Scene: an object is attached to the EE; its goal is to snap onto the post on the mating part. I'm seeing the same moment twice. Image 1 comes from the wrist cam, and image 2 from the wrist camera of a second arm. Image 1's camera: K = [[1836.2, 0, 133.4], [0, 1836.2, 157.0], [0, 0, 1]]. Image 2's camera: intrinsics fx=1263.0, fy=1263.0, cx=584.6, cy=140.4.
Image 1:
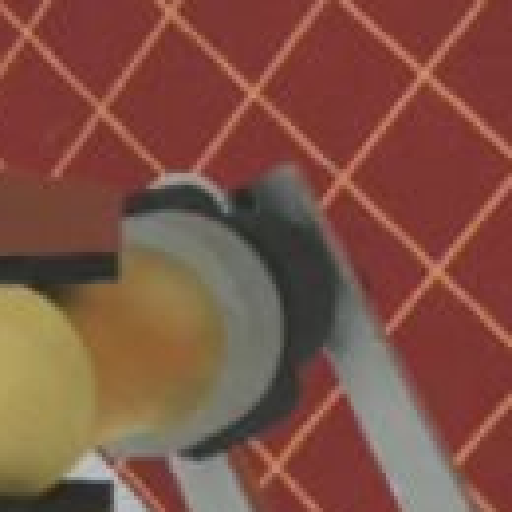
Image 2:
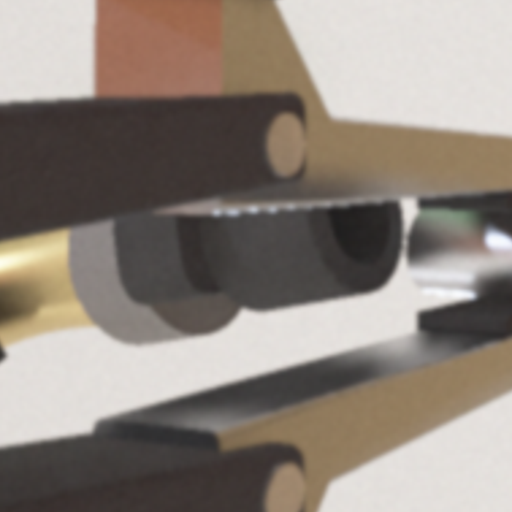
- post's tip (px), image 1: [180, 222]
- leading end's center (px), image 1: [253, 294]
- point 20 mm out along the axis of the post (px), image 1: [136, 200]
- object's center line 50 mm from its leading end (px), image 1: [69, 362]
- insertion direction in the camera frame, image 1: [0.25, 0.14, 0.96]
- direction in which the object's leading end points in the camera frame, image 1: [0.37, -0.04, 0.93]
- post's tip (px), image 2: [434, 247]
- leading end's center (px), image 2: [359, 214]
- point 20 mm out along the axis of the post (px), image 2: [314, 240]
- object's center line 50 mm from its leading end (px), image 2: [53, 277]
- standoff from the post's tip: 2 mm
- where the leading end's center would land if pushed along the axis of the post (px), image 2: [373, 214]
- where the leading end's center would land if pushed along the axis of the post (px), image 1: [257, 296]
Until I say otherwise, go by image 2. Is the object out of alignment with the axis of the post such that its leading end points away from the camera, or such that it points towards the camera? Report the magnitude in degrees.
away, 5°
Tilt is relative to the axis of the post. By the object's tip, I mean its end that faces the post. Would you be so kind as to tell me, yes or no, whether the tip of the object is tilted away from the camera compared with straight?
Yes
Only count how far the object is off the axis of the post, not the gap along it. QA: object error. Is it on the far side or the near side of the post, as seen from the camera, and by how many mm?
Near side, 12 mm
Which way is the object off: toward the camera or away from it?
Toward the camera, 12 mm.
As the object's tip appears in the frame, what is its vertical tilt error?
Tip tilted up
